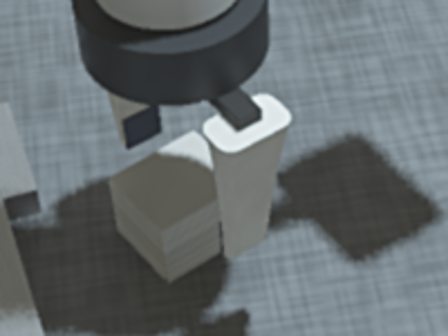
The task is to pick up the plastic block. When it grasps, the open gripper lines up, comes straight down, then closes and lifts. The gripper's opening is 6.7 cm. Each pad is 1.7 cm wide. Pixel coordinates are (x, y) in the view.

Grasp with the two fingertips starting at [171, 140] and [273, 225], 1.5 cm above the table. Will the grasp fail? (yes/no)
no
